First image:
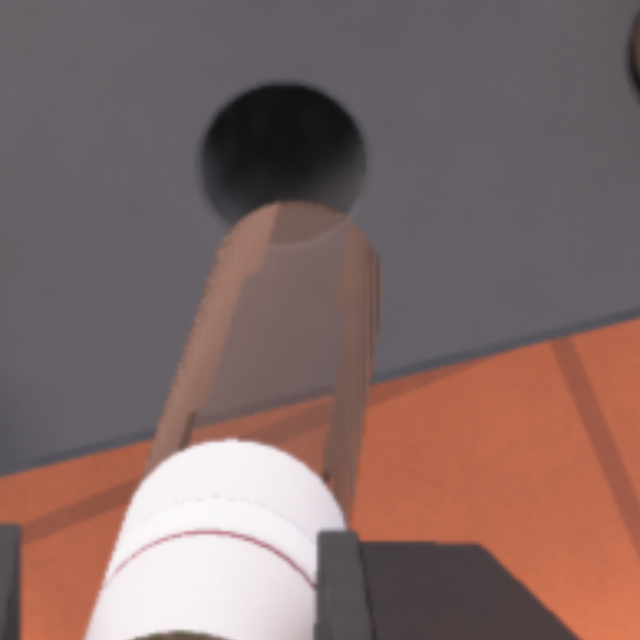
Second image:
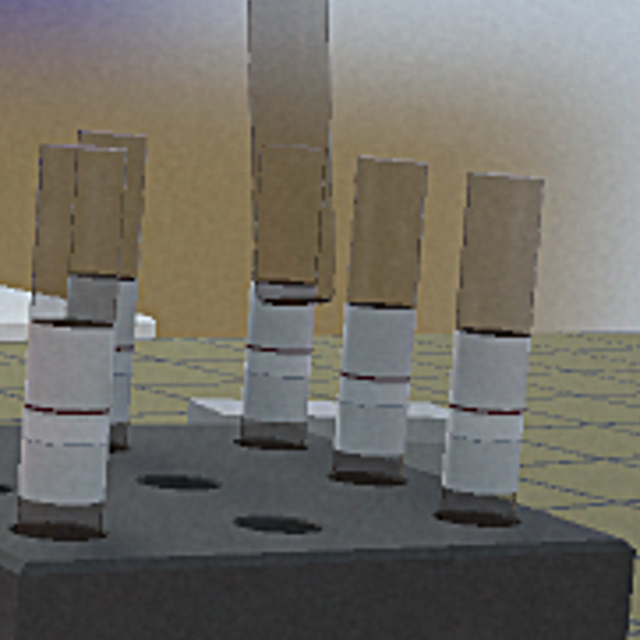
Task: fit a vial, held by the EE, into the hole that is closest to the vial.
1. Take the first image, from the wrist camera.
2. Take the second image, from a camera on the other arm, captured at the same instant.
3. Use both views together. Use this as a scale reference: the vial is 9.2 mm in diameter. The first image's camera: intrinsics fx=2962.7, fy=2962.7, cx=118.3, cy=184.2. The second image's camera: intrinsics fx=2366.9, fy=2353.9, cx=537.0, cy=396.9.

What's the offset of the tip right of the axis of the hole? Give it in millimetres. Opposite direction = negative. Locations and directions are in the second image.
0
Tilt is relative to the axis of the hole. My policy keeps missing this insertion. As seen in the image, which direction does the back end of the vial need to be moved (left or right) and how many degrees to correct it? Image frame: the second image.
Right, 6 degrees
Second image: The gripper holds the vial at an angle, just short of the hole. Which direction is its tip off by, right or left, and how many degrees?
Right, 6 degrees
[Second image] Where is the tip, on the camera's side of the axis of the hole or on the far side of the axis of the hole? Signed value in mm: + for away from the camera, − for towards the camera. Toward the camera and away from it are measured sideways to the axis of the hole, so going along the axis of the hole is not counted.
0
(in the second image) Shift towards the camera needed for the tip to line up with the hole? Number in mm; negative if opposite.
0
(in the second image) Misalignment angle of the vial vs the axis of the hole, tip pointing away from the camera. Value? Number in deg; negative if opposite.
1
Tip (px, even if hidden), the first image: (298, 279)
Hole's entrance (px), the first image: (283, 165)
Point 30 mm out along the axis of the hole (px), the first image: (301, 308)
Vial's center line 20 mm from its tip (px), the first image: (269, 400)
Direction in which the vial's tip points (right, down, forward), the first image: [0.13, -0.26, 0.96]
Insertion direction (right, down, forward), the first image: [0.02, -0.26, 0.97]
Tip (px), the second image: (295, 301)
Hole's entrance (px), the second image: (279, 524)
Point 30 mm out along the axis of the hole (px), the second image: (299, 269)
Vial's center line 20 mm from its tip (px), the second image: (291, 128)
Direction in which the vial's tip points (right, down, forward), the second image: [0.01, 0.99, 0.16]
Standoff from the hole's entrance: 26 mm
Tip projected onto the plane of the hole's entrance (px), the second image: (278, 523)
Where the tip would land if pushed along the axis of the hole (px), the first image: (282, 158)
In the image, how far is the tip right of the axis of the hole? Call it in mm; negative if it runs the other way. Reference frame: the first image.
0
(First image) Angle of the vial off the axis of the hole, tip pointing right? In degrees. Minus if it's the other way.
6
